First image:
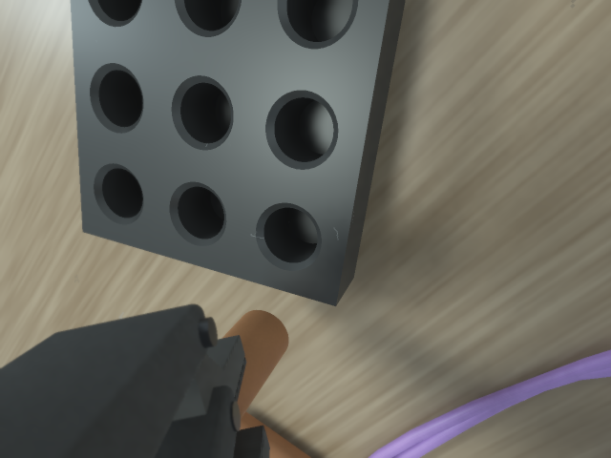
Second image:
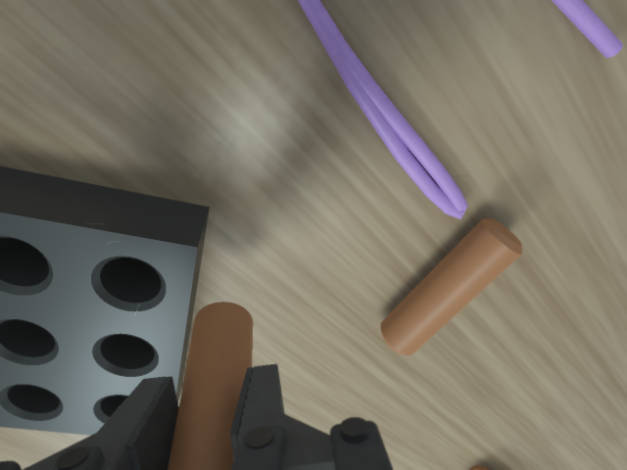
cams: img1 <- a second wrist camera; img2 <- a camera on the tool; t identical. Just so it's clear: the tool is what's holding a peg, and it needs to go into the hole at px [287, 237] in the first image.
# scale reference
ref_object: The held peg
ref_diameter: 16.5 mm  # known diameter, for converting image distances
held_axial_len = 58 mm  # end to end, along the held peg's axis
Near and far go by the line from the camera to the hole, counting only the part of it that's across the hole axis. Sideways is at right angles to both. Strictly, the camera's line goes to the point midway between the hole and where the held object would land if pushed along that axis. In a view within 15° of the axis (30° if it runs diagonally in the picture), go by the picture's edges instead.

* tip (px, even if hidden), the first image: (266, 331)
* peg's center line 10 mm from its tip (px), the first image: (251, 350)
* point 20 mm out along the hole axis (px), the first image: (257, 260)
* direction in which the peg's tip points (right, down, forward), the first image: [0.34, -0.32, 0.89]
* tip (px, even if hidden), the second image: (224, 318)
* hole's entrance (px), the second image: (129, 285)
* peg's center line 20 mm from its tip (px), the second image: (218, 374)
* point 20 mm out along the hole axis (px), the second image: (104, 336)
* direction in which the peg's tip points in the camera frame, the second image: [-0.10, -0.55, 0.83]
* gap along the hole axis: 6.8 mm
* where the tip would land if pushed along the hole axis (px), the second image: (227, 302)
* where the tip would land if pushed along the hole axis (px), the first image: (275, 320)
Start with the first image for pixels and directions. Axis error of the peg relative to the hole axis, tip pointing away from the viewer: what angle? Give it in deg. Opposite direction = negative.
-2
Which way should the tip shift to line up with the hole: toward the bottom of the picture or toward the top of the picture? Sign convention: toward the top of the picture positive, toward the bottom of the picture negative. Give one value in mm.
15.4
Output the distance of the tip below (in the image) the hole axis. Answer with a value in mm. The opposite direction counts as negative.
15.4
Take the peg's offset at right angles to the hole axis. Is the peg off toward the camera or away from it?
away
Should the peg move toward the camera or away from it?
toward
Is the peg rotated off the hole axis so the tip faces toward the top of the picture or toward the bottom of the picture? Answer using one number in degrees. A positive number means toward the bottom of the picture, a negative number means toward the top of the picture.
-2
